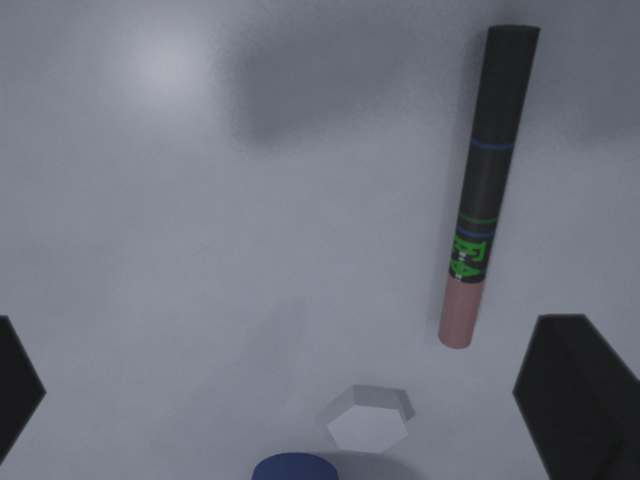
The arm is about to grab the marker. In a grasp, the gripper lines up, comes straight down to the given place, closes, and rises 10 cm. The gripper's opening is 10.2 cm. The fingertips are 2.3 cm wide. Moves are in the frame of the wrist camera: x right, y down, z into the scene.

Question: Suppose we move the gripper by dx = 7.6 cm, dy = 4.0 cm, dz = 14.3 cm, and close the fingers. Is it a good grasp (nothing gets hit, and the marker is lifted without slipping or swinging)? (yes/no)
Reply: no
